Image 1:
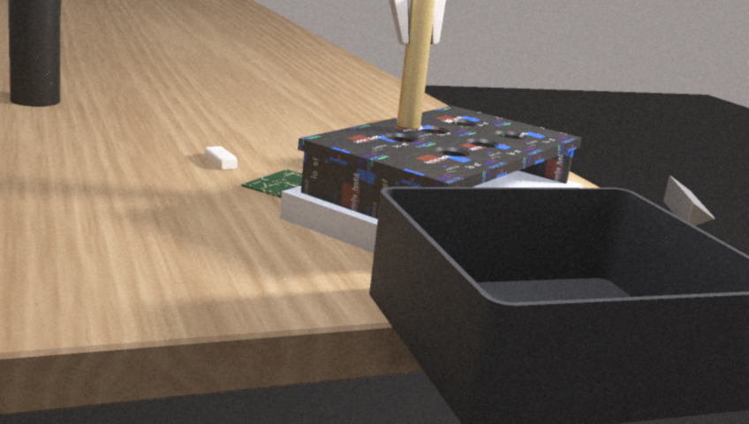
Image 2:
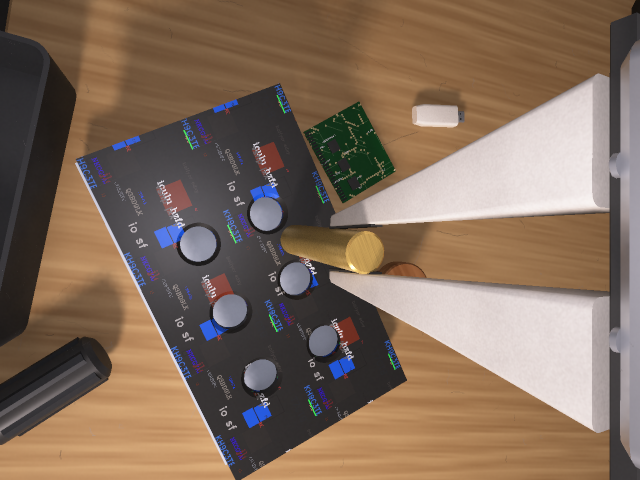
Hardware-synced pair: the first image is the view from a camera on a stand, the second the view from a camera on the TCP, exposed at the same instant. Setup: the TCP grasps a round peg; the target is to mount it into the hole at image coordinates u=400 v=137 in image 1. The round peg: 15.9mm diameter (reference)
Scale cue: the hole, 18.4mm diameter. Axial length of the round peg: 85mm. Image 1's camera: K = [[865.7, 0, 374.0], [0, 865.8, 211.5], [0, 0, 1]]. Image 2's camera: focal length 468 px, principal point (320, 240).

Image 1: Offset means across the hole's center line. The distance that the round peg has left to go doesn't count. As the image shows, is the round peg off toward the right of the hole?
Yes
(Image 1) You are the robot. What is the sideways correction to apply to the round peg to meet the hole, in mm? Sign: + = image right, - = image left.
-4.0 mm
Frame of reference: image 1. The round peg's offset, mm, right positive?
4.0 mm
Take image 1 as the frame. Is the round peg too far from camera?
Yes
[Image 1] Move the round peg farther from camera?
No
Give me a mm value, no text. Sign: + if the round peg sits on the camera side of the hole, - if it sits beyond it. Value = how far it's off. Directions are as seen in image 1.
-19.2
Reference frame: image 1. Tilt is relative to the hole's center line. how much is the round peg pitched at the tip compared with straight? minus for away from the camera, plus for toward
+5°
